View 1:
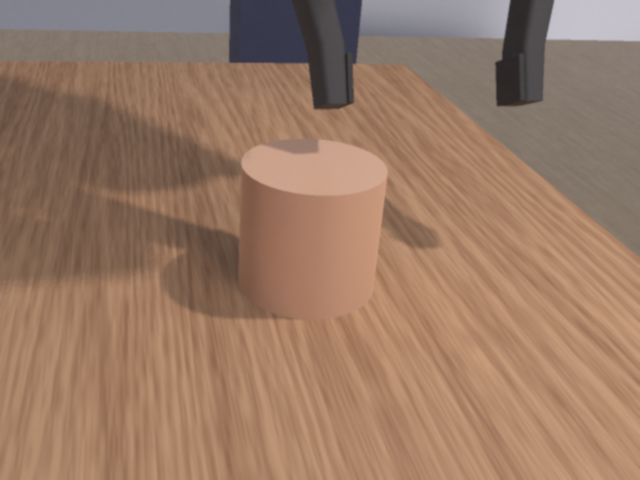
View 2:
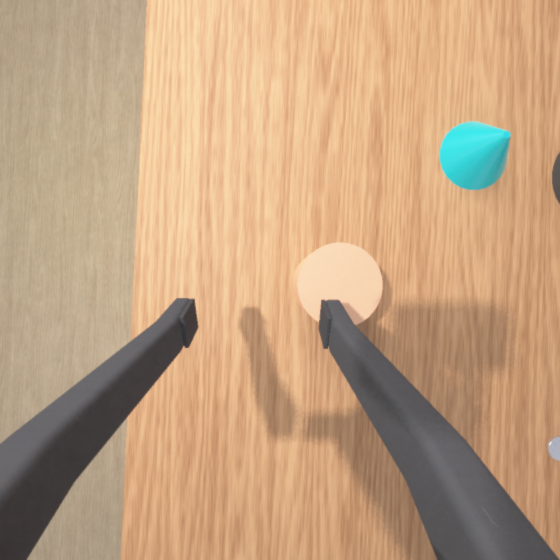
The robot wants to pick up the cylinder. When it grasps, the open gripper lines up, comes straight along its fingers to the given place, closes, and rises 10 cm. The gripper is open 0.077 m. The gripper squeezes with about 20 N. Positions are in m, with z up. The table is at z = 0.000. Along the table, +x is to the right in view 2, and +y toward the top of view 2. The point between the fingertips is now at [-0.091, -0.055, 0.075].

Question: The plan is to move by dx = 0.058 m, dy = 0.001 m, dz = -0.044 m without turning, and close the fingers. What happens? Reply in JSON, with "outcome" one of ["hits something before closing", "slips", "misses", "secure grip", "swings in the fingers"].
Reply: {"outcome": "secure grip"}
